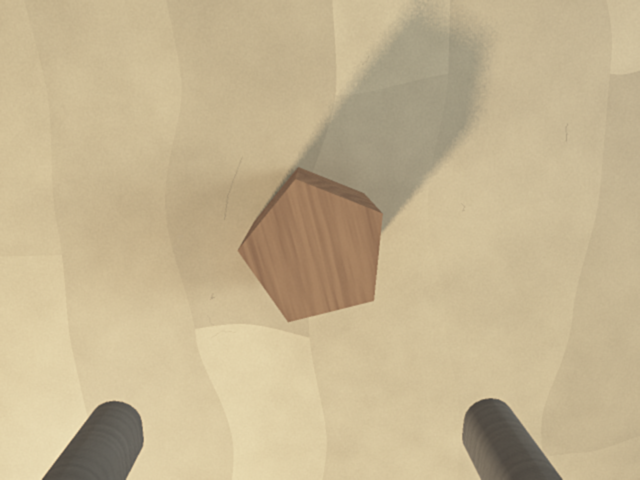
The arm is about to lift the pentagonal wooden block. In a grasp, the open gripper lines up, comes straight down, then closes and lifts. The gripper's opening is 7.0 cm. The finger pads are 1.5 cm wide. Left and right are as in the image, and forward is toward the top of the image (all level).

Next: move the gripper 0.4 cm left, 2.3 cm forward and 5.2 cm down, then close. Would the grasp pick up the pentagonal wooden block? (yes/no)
yes

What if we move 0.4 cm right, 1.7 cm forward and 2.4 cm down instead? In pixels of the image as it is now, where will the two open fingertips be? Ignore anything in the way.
(188, 311) and (451, 311)

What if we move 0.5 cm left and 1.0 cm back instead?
(125, 466) and (433, 462)

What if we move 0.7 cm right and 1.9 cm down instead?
(196, 378) and (460, 377)

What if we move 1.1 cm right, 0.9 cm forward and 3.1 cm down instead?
(218, 328) and (462, 327)

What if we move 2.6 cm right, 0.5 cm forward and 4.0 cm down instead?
(274, 327) and (499, 327)
